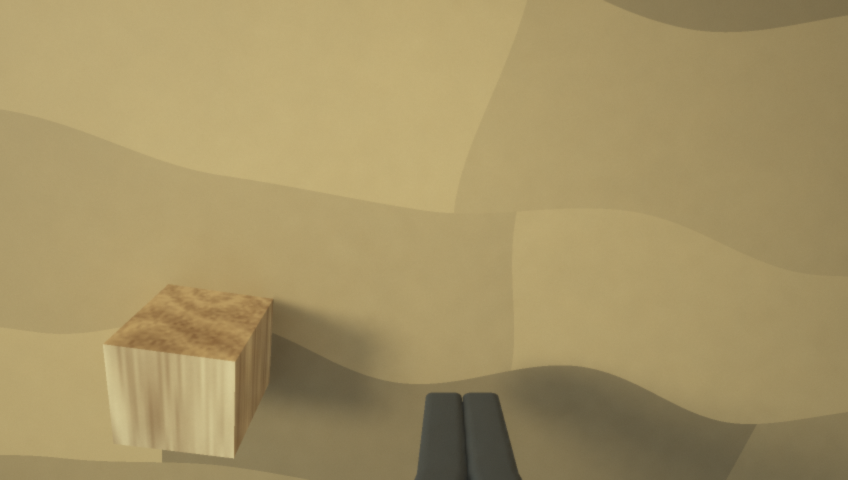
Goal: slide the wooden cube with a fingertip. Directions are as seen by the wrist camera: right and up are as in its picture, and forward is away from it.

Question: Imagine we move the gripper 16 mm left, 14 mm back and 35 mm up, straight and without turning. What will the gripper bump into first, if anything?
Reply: Nothing

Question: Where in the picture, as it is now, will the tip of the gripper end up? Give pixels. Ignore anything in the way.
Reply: (396, 287)
